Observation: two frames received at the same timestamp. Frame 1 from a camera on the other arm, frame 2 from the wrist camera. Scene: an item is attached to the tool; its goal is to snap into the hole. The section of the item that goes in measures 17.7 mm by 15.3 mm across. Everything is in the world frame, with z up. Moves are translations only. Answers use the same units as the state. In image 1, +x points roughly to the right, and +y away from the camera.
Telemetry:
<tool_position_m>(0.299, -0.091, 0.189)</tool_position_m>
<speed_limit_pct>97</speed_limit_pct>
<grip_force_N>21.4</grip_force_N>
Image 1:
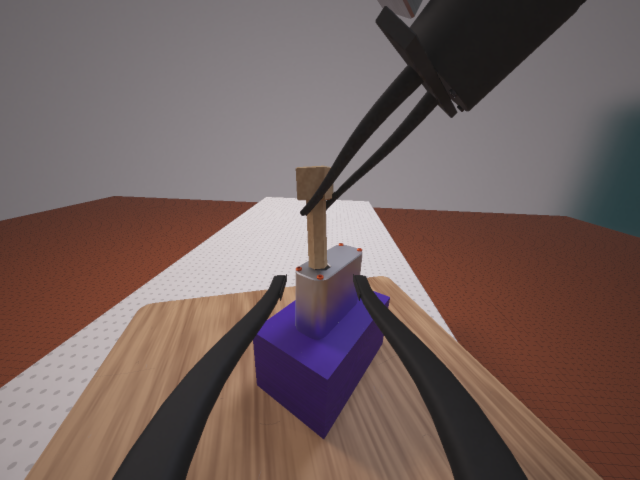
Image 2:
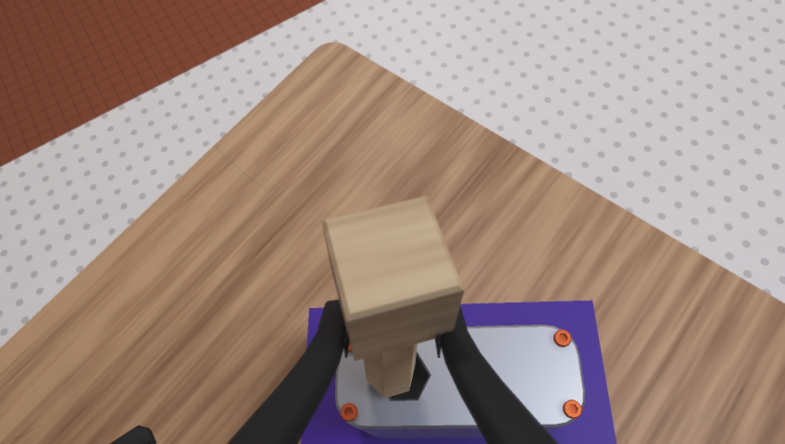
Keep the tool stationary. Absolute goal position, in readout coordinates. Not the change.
(0.299, -0.091, 0.189)
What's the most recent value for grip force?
21.4 N
